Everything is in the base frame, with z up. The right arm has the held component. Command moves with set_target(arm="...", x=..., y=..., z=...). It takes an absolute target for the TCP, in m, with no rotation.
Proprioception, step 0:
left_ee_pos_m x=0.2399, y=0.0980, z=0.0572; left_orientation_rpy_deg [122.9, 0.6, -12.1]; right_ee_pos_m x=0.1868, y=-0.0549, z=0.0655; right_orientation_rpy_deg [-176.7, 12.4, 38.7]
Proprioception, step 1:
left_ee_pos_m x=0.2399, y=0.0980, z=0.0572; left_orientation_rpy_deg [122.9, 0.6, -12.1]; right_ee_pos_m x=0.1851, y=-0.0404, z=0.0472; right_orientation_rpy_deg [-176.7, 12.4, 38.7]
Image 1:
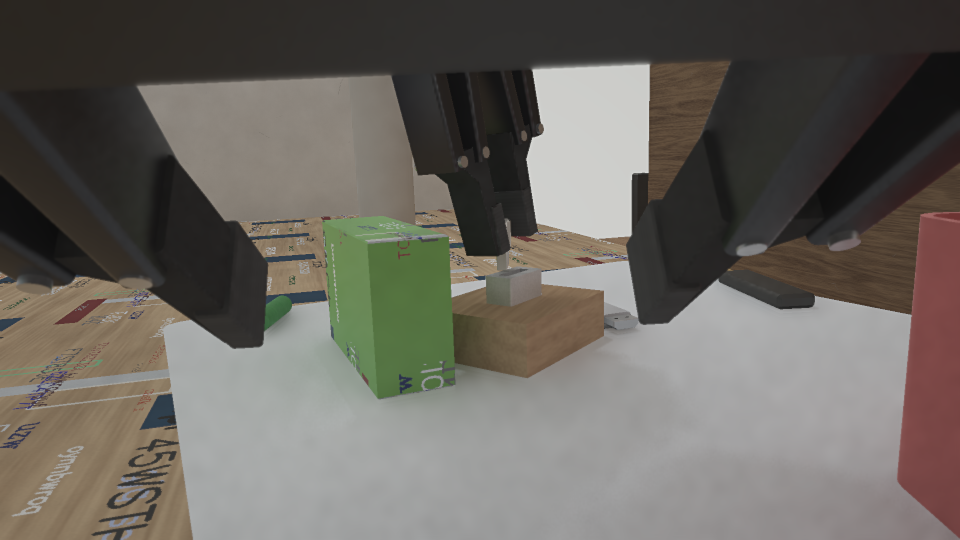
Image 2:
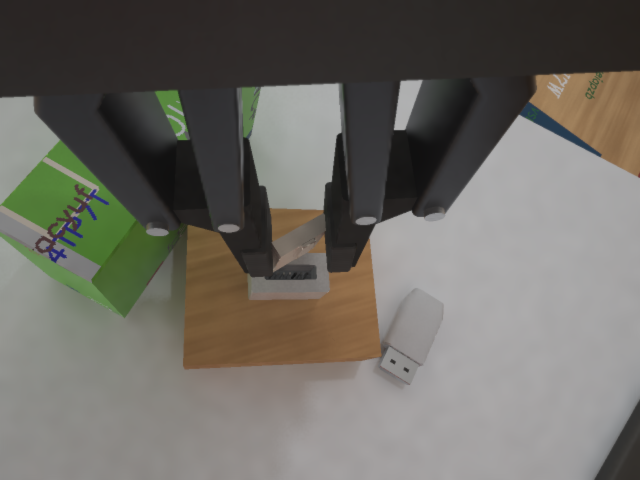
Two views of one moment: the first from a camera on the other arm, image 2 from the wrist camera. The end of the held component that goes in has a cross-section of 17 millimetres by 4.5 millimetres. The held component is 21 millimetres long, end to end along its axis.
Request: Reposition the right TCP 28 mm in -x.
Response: set_target(arm="right", x=0.1571, y=-0.0404, z=0.0472)
